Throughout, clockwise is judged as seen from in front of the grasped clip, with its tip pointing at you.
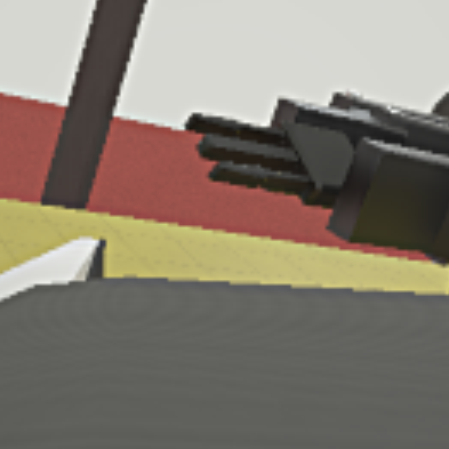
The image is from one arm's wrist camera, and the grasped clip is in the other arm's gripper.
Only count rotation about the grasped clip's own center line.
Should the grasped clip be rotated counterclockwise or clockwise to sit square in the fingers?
counterclockwise
